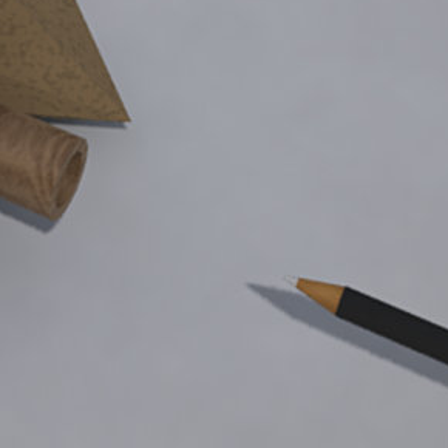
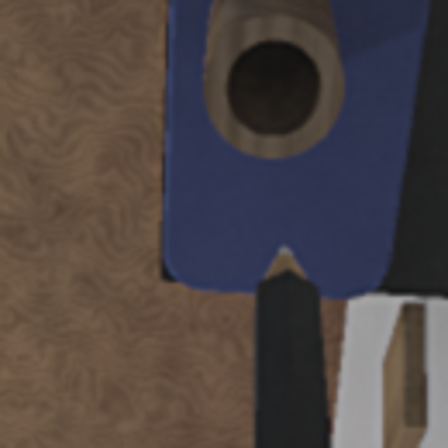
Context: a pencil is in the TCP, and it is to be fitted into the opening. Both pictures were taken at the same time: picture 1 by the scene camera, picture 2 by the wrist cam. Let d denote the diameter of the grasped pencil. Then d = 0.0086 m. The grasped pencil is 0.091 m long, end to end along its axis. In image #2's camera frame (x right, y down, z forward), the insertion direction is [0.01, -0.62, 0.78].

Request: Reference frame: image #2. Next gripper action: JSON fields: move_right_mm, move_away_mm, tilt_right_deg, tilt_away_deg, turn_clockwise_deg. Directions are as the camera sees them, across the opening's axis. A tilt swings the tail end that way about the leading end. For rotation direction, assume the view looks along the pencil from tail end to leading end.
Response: {"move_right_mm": -0.3, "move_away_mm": -1.0, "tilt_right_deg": 0, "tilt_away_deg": 0, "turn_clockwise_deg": 0}
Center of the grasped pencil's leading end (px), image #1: [283, 276]
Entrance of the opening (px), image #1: [69, 179]
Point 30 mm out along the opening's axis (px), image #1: [174, 225]
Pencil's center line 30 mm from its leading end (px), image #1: [406, 329]
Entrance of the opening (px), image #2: [273, 89]
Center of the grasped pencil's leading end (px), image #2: [284, 249]
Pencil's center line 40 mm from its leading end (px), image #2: [290, 418]
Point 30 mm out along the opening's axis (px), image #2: [277, 157]
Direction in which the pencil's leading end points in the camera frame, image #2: [0.01, -0.63, 0.78]
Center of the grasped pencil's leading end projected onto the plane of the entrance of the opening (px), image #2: [276, 95]
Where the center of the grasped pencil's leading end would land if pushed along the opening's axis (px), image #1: [67, 183]
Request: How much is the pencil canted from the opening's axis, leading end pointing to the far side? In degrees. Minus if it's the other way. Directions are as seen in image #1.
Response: 0
